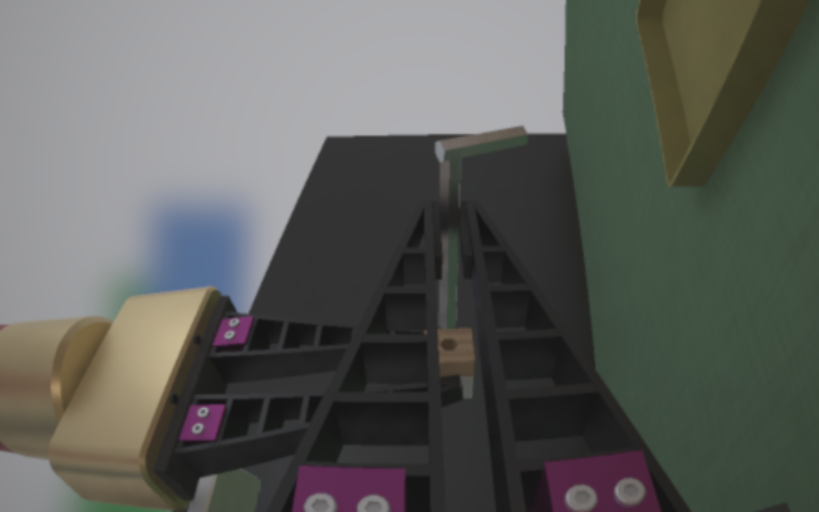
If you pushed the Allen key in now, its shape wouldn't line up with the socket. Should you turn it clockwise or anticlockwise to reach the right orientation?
Turn it clockwise.

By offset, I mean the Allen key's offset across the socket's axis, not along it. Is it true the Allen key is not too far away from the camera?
Yes

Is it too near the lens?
Yes

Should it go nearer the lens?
No
